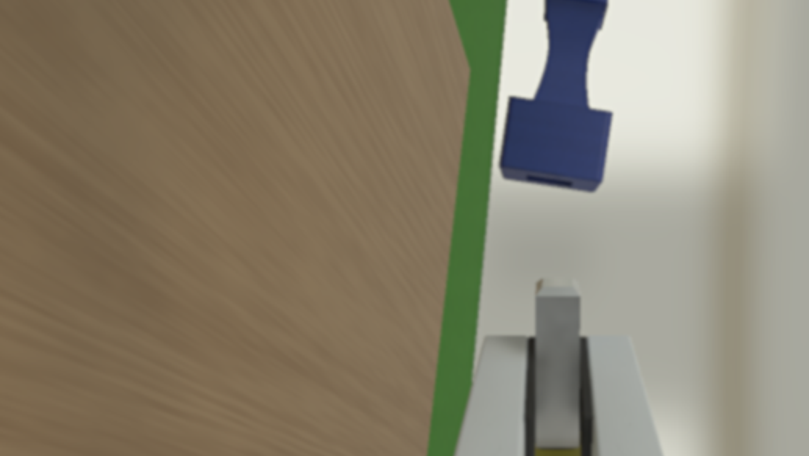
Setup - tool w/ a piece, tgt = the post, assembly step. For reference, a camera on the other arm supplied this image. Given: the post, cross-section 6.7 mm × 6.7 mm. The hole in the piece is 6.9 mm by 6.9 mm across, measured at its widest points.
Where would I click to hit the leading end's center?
[549, 181]
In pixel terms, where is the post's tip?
[557, 282]
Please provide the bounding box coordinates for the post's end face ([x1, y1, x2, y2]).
[542, 278, 573, 286]
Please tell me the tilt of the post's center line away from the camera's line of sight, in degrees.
73
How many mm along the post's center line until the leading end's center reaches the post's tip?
14.6 mm
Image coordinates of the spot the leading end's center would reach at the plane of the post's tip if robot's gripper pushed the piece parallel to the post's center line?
[549, 274]
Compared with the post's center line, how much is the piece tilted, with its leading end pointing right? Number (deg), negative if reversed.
-8
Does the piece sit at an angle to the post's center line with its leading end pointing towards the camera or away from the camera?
Towards
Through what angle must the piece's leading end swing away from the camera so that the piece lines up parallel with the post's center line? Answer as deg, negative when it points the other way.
16
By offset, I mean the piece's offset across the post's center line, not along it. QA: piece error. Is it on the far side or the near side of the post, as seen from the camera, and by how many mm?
Far side, 4.0 mm
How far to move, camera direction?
4.0 mm toward the camera.
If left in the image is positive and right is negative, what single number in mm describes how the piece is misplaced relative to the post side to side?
+1.3 mm
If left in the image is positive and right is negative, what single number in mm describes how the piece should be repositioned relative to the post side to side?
-1.3 mm
